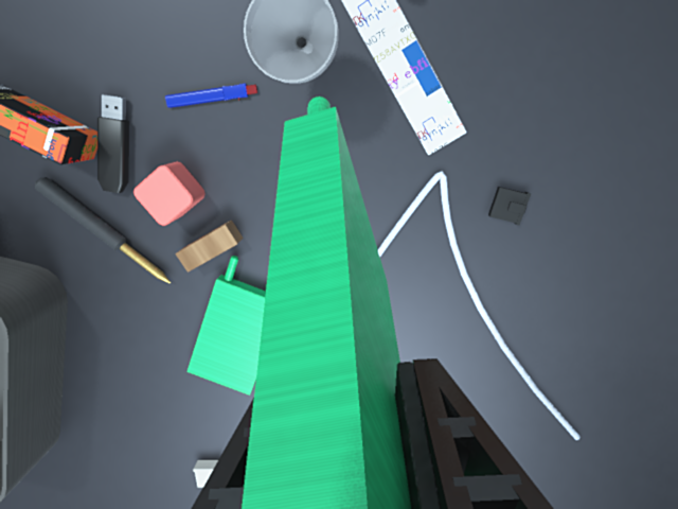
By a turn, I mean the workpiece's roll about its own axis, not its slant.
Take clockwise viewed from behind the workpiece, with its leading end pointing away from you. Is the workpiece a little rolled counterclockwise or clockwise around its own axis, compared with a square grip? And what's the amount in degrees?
counterclockwise, 13 degrees
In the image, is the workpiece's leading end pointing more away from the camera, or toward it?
away
